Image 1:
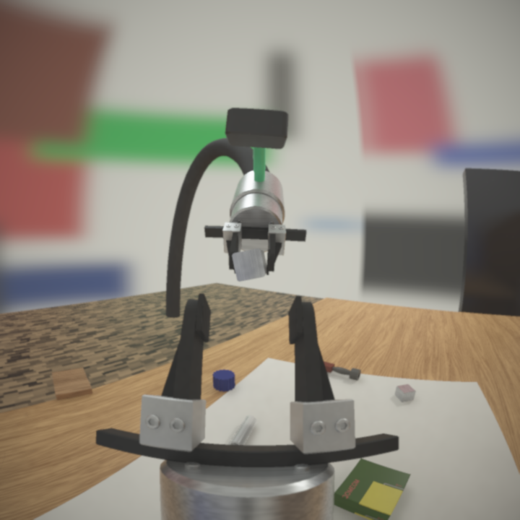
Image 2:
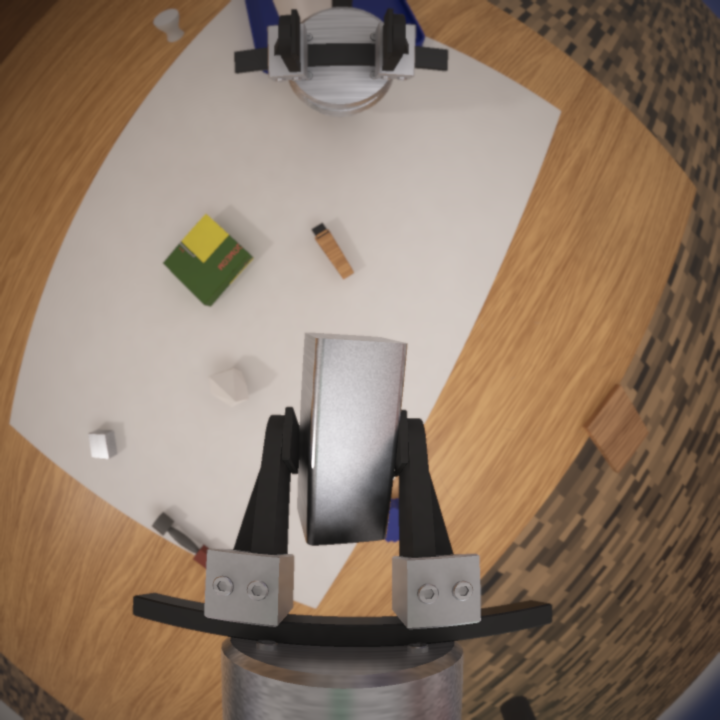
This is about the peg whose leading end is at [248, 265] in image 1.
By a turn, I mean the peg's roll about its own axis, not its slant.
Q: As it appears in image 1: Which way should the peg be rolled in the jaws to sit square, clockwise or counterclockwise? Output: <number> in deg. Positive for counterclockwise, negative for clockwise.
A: -14
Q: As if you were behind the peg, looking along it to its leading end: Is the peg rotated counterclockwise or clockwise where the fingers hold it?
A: clockwise
